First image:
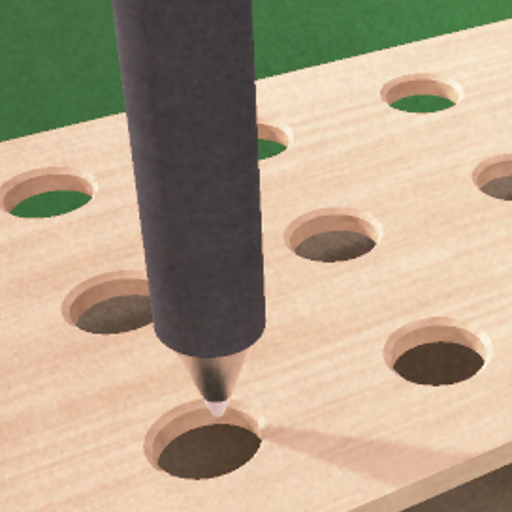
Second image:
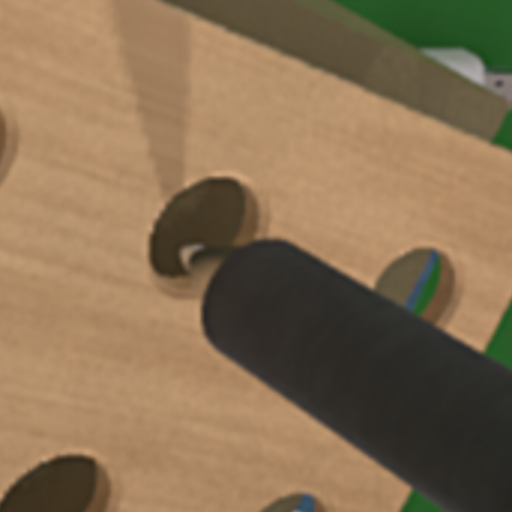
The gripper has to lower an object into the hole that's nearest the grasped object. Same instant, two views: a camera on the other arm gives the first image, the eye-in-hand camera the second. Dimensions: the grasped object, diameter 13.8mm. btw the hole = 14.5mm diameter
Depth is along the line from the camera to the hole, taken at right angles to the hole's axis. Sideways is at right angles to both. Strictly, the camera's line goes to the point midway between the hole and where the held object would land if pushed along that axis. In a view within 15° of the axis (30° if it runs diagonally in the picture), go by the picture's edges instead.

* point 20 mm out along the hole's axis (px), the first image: (178, 323)
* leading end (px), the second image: (186, 252)

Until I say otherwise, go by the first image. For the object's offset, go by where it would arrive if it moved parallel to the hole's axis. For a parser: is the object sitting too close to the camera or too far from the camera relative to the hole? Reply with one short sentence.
It is too far from the camera.

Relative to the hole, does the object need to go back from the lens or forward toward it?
Forward toward the lens, 3 mm.
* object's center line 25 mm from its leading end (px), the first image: (206, 273)
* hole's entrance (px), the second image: (209, 235)
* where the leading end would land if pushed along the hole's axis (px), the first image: (219, 420)
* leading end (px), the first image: (218, 413)

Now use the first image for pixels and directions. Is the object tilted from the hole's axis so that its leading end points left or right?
left

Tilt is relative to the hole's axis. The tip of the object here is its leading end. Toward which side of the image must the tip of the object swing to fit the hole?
Right
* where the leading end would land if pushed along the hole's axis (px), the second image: (180, 247)
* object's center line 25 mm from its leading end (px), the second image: (296, 322)
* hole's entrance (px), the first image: (206, 437)

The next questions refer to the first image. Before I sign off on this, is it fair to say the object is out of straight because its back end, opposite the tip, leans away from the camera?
No

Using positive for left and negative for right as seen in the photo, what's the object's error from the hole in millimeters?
-2 mm
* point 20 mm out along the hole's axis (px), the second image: (299, 307)
